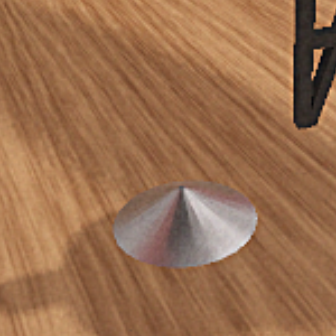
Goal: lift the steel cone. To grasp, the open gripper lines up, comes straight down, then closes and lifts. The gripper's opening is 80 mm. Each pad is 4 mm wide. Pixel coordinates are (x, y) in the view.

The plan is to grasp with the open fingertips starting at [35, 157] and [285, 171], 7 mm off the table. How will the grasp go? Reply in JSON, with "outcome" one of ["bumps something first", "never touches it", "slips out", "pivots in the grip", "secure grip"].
{"outcome": "never touches it"}
